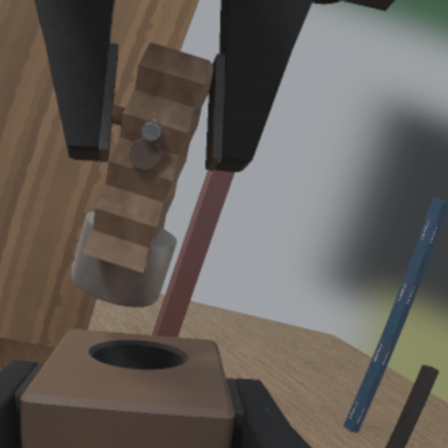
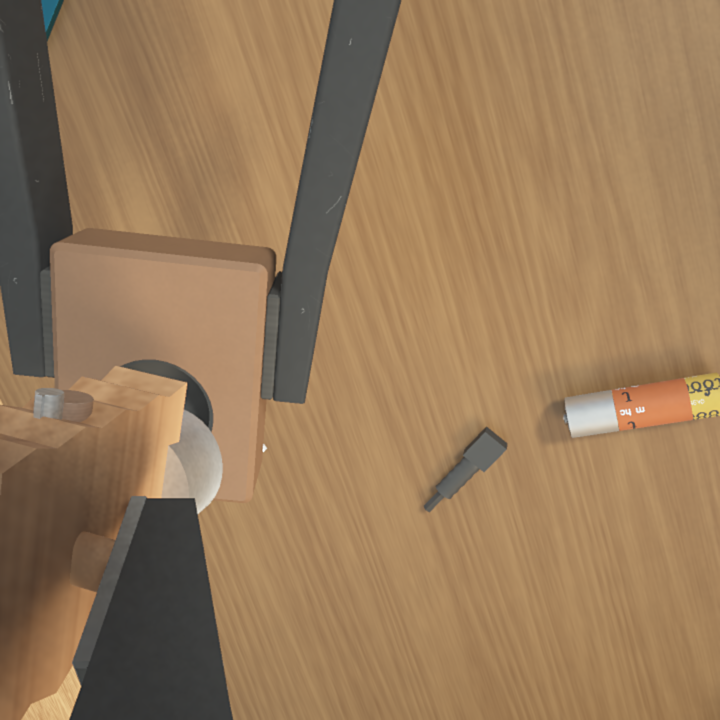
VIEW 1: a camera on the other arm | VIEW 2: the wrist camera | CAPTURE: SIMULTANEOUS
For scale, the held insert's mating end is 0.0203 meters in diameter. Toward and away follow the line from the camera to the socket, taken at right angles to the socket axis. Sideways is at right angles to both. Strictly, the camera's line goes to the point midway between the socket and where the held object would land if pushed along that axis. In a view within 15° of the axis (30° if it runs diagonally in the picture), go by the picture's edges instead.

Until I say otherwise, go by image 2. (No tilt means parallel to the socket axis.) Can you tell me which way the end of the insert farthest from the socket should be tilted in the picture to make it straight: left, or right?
Right
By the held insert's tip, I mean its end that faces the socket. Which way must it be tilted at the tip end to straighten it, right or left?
left
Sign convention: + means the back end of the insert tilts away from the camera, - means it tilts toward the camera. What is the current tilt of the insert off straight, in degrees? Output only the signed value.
-3
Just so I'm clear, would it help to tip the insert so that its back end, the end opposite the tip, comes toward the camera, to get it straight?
No
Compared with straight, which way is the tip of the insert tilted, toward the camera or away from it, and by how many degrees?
Away from the camera, 3°
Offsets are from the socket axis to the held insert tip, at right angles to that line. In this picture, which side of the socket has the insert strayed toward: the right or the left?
It has strayed toward the right.
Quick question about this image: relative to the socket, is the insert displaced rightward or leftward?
It's displaced rightward.
